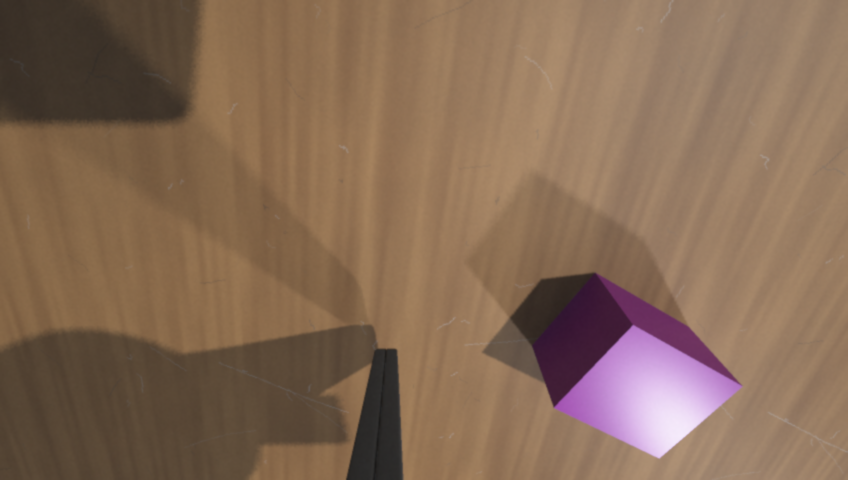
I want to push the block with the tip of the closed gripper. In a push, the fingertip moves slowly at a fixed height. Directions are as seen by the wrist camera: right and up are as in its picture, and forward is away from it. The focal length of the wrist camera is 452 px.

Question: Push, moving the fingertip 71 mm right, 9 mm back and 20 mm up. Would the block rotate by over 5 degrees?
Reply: Yes.

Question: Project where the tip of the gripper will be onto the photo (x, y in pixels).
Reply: (650, 294)

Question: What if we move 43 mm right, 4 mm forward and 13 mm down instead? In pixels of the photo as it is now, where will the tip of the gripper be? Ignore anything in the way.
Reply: (532, 400)
